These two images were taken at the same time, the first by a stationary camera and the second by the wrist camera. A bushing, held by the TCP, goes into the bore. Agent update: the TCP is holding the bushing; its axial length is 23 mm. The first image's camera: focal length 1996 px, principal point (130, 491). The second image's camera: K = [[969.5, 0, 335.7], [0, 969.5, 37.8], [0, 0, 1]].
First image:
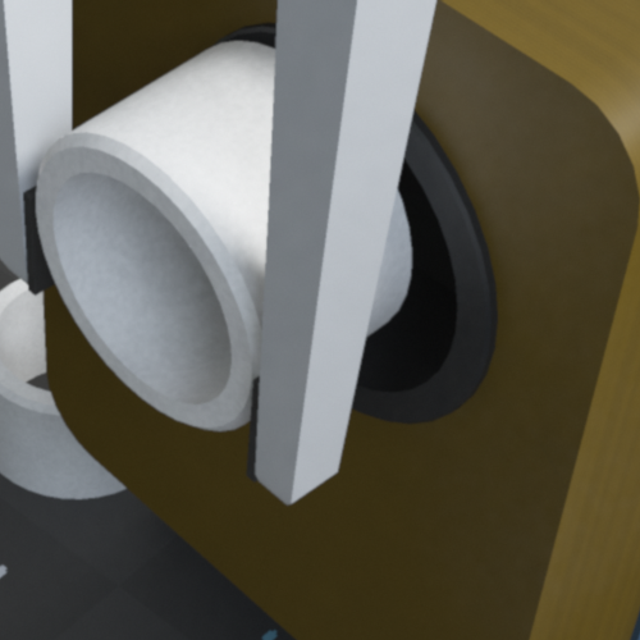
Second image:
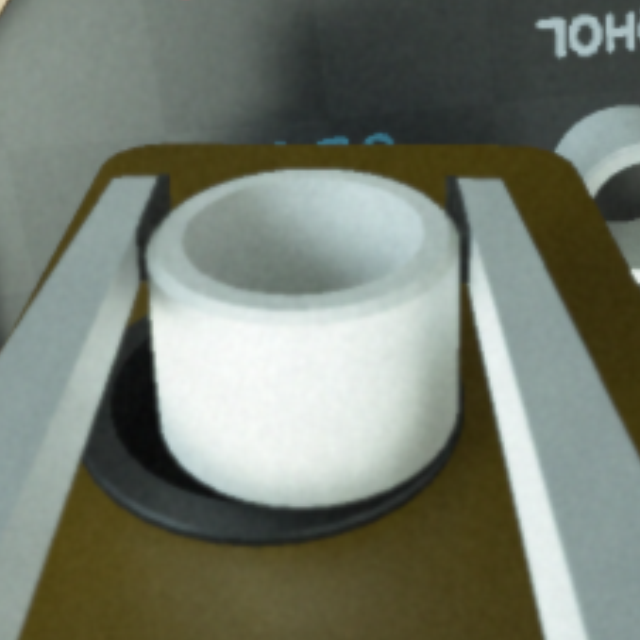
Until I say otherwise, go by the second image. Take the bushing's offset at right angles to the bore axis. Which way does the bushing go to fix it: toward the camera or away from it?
Away from the camera, 3.7 mm.
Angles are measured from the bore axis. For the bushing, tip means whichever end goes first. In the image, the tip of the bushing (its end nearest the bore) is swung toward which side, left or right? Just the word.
right
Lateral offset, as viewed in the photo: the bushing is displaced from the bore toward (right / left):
Right
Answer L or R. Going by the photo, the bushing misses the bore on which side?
R
